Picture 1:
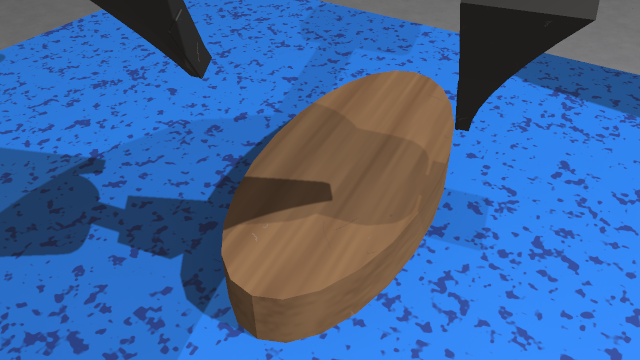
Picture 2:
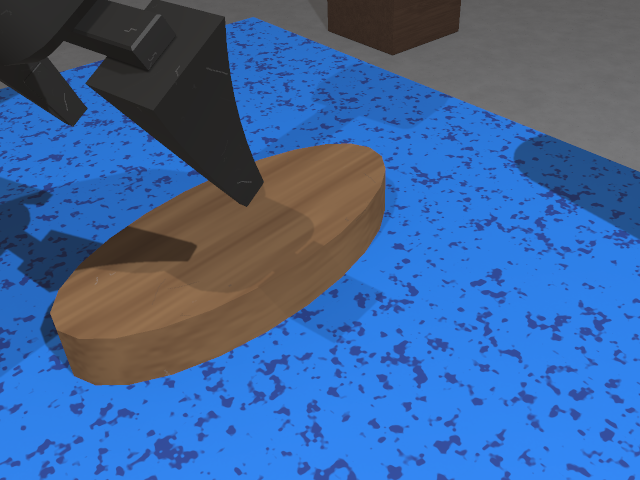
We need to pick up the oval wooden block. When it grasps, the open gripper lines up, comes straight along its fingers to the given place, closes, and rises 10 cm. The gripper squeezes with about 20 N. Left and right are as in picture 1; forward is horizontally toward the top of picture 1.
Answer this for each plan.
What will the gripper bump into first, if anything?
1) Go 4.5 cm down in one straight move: Nothing
